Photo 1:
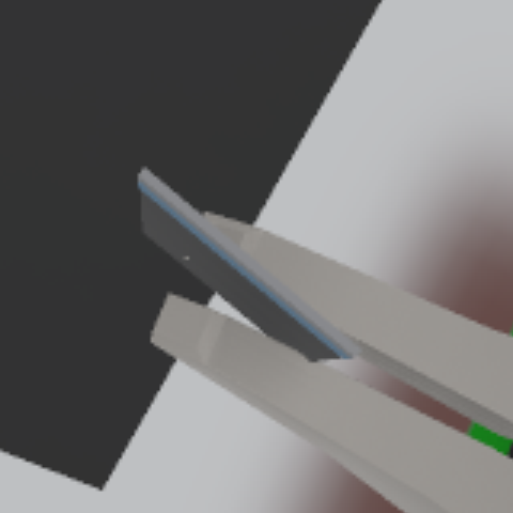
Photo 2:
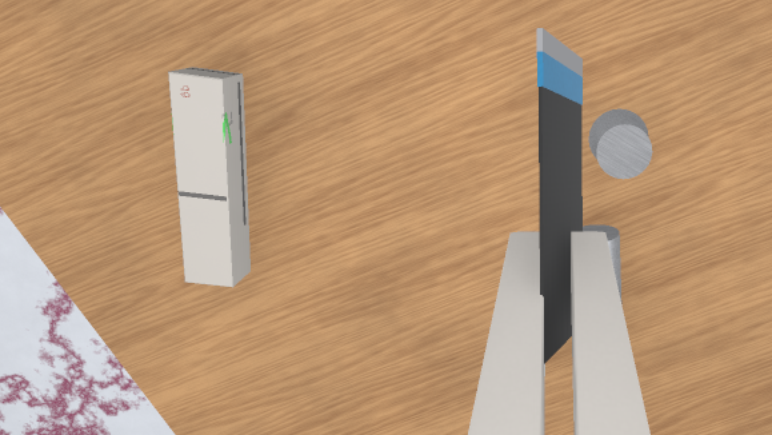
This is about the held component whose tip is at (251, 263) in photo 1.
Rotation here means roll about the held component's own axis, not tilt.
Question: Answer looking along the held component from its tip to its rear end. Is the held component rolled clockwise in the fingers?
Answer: Yes
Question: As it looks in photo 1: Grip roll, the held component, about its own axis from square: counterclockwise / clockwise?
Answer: Clockwise
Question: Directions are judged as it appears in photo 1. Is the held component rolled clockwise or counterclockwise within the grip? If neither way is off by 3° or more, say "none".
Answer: Clockwise
